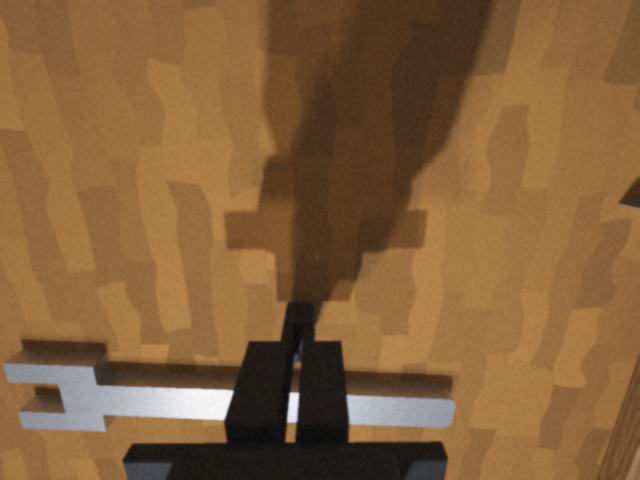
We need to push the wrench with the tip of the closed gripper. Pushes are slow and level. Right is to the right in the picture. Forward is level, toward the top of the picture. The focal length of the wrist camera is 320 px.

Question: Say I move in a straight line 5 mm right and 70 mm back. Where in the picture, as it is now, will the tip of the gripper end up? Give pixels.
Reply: [310, 424]

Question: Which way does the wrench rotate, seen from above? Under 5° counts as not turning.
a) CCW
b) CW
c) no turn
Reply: b

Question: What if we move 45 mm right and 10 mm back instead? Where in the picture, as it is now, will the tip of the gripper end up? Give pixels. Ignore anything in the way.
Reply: [386, 337]

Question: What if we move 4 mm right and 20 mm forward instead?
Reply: [308, 285]
